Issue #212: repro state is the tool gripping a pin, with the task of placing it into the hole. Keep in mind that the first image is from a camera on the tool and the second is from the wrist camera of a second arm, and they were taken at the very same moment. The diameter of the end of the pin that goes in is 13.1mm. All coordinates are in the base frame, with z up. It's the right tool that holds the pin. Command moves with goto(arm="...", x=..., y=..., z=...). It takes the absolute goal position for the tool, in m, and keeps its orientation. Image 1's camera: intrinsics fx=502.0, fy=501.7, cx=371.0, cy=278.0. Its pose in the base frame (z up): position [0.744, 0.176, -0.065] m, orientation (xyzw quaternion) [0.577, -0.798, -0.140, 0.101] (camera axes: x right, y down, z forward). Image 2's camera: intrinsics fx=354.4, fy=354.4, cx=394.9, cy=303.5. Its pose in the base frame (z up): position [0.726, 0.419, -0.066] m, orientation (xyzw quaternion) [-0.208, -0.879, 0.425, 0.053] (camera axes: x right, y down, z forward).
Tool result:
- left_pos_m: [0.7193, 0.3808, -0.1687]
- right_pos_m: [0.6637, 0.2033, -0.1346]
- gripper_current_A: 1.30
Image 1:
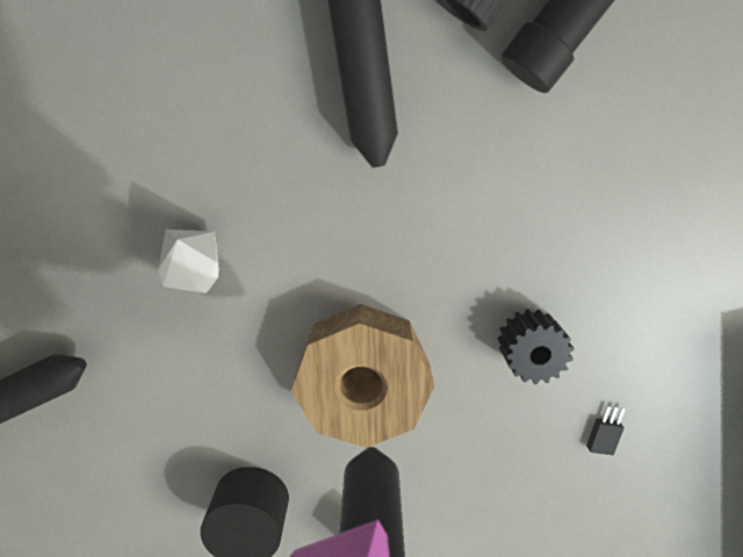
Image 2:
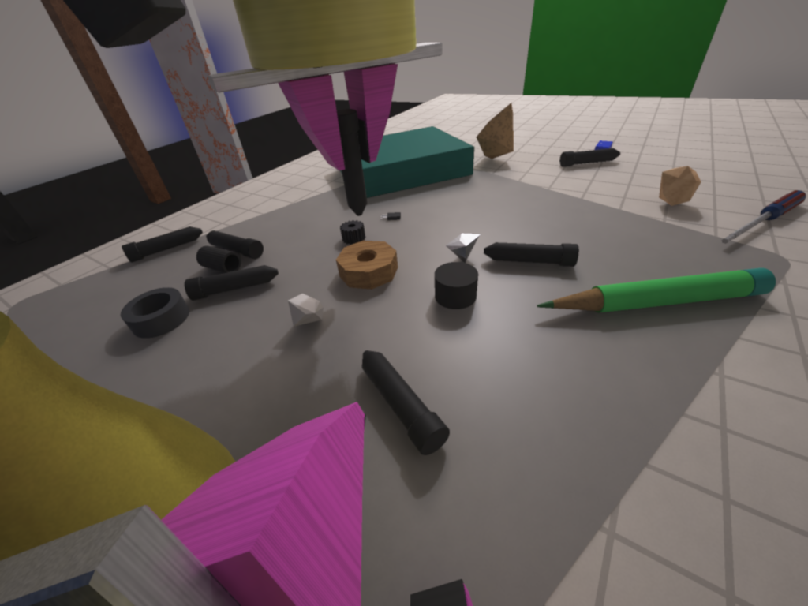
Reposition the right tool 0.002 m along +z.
goto(arm="right", x=0.6637, y=0.2033, z=-0.1326)
